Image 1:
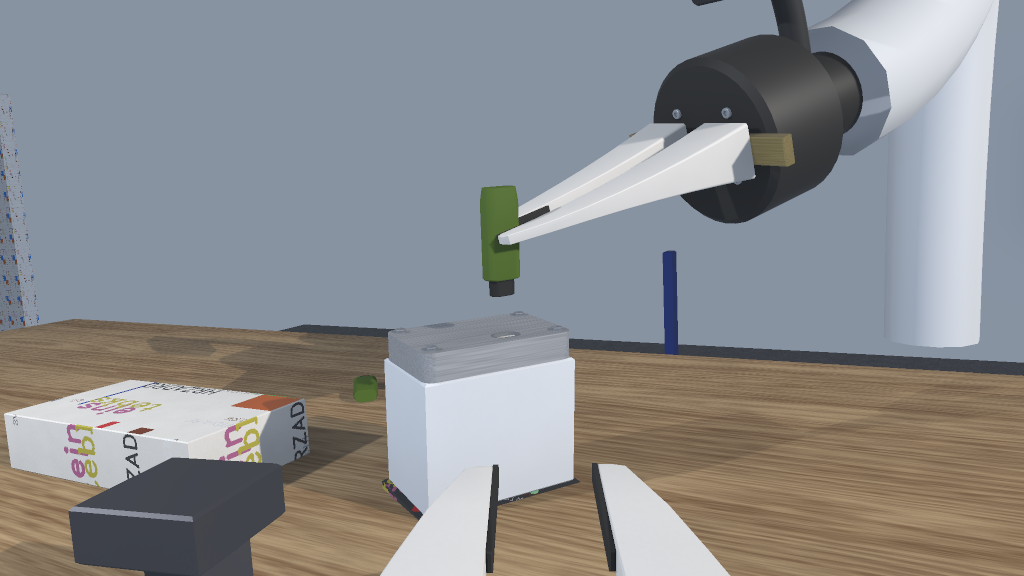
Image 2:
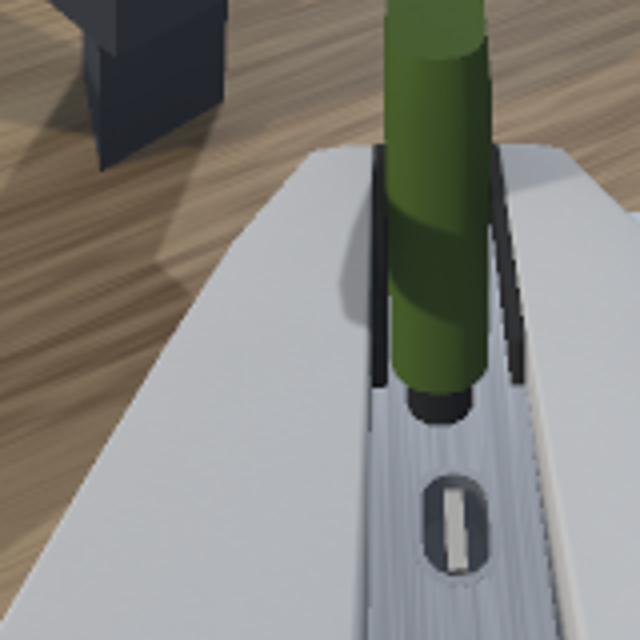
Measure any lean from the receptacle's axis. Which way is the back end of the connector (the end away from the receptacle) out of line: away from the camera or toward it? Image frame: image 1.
Toward it
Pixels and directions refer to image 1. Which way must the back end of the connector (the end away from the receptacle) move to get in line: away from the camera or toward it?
Away from the camera
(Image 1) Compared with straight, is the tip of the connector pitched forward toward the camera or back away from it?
The tip is pitched back away from the camera.
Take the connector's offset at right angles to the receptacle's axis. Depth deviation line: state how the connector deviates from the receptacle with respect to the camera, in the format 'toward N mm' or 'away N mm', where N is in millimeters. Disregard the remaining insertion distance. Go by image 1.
toward 3 mm
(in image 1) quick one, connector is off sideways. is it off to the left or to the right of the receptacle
to the left
